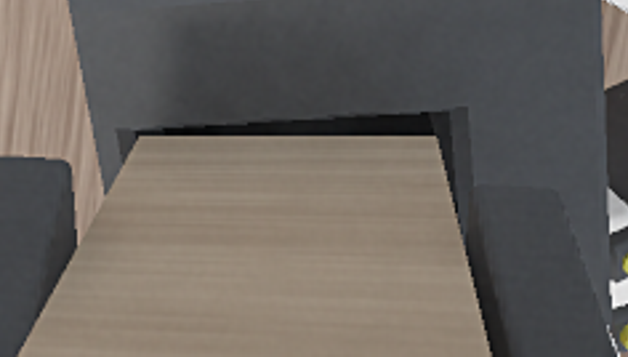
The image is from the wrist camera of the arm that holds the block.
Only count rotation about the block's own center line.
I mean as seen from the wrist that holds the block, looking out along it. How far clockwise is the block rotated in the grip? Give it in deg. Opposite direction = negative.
-5
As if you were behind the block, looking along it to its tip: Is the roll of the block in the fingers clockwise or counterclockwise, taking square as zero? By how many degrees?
5 degrees counterclockwise
